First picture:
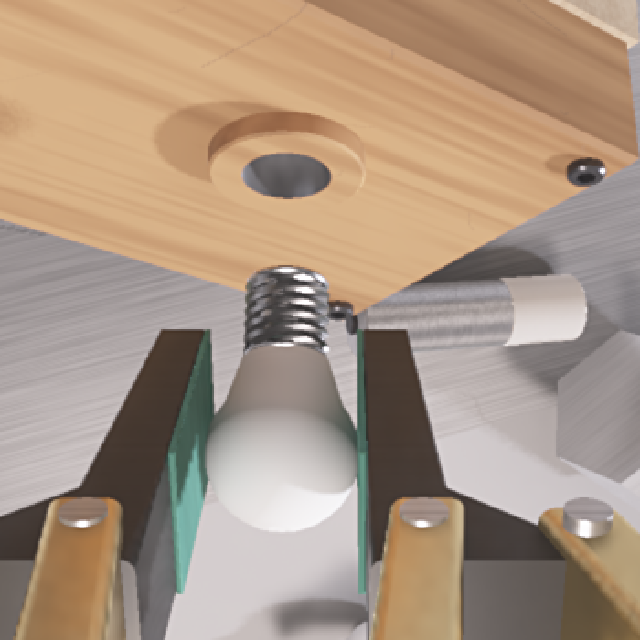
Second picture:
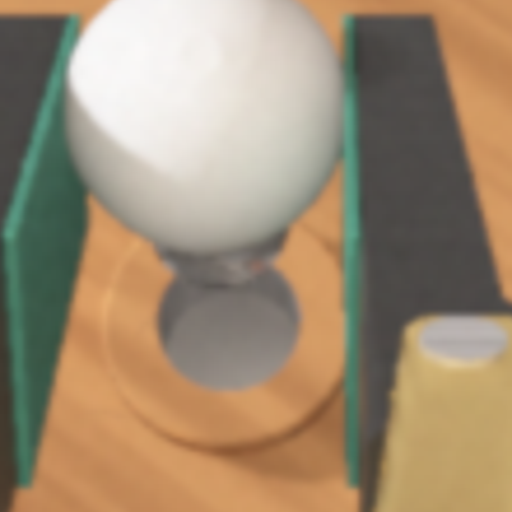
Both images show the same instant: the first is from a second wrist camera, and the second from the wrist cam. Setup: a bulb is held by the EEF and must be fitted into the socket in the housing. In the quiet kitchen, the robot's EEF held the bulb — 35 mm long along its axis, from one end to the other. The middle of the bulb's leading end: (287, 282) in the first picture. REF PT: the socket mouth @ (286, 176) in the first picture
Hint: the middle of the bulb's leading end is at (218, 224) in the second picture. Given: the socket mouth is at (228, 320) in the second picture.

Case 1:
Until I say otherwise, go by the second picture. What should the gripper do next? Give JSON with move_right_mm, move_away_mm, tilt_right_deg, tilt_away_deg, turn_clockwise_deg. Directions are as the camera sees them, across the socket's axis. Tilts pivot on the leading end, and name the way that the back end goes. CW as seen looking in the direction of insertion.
{"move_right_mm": -0.3, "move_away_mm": -3.8, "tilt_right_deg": -1, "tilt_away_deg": 0, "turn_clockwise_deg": 0}
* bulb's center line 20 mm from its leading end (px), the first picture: (283, 417)
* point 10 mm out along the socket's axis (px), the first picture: (285, 239)
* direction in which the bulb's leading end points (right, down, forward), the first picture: [0.01, -0.92, 0.38]
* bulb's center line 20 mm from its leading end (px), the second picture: (209, 135)
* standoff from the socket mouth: 0.0148 m
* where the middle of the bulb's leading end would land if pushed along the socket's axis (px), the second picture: (226, 278)
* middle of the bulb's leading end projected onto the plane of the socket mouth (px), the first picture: (289, 190)
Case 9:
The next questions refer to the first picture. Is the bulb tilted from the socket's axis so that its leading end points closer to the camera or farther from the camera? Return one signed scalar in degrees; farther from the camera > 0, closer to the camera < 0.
0
